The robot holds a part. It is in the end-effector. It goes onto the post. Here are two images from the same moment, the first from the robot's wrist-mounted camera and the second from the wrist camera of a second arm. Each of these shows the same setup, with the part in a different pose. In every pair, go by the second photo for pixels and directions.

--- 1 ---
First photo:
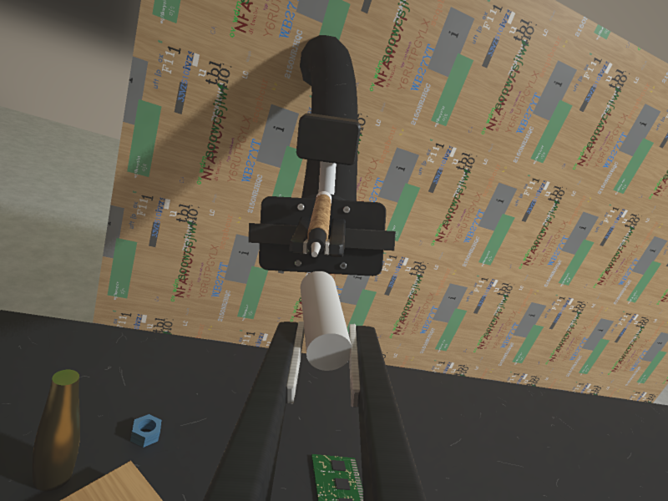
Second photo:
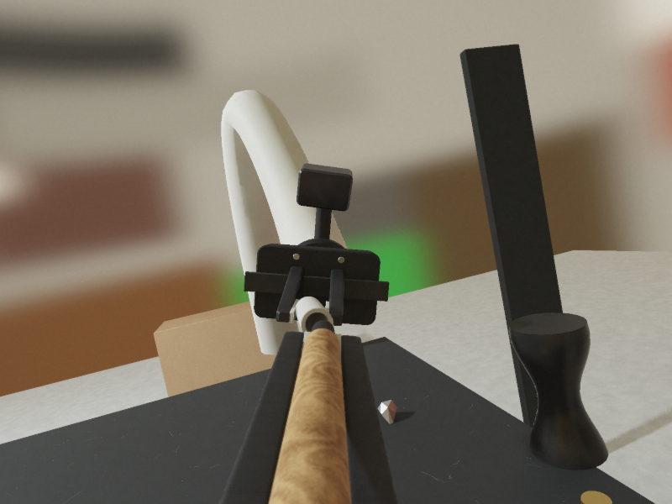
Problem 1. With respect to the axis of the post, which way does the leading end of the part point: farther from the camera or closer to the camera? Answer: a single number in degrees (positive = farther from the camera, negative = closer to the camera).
-4

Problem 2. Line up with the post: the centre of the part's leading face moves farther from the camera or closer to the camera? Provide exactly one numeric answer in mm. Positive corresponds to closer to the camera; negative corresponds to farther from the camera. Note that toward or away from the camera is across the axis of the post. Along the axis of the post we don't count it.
6

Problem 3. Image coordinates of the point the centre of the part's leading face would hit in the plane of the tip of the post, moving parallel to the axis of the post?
(315, 338)

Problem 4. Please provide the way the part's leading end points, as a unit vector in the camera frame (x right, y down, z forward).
[0.16, 0.01, -0.99]

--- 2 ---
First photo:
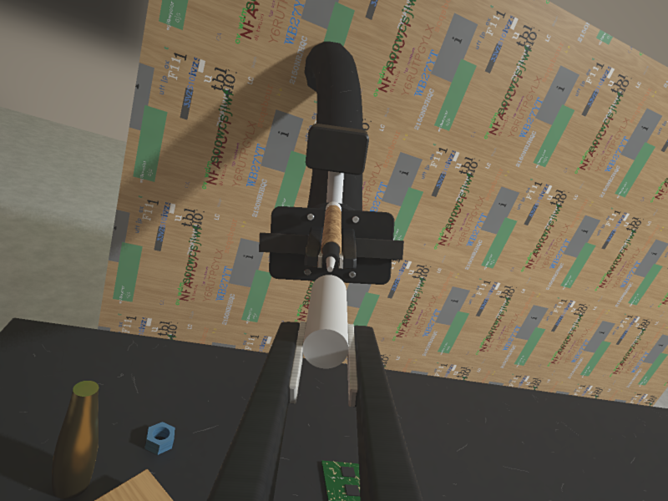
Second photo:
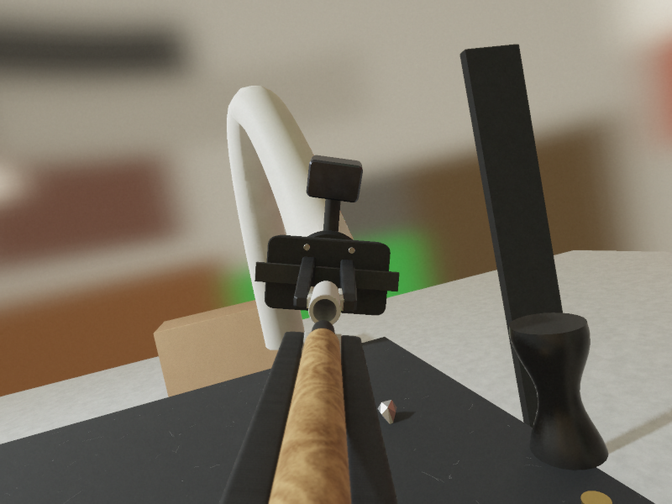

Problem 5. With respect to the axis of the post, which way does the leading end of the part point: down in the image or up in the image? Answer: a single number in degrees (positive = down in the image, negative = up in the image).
0

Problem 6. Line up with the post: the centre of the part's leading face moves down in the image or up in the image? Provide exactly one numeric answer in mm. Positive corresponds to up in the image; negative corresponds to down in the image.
0

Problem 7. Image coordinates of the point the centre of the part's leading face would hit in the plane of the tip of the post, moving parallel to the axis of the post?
(323, 323)

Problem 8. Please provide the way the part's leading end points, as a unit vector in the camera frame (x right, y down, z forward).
[0.01, 0.07, -1.00]
